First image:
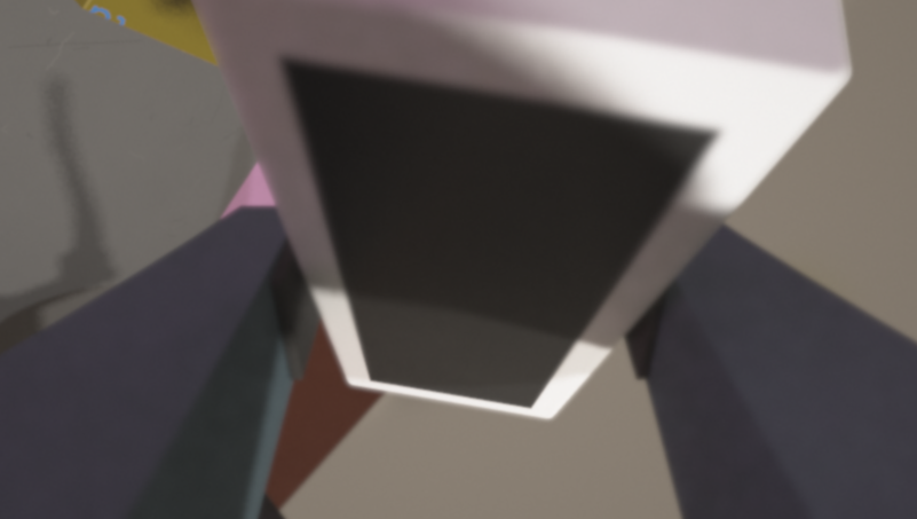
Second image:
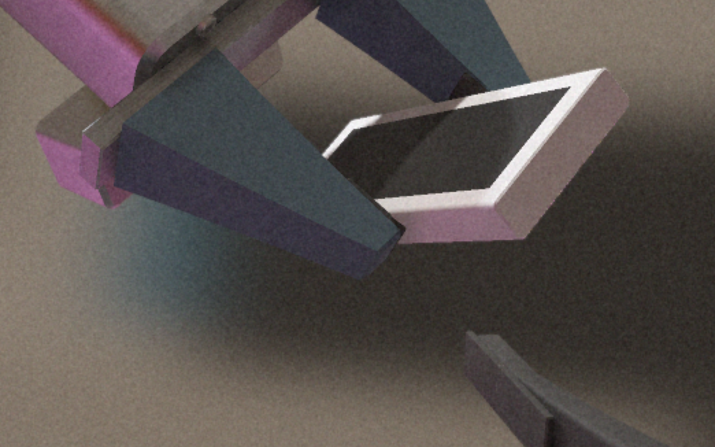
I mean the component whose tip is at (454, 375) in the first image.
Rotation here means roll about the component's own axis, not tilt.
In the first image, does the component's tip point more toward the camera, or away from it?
away

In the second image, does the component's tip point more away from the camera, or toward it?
toward

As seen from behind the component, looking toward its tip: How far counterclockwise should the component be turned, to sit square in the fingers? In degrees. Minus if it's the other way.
9
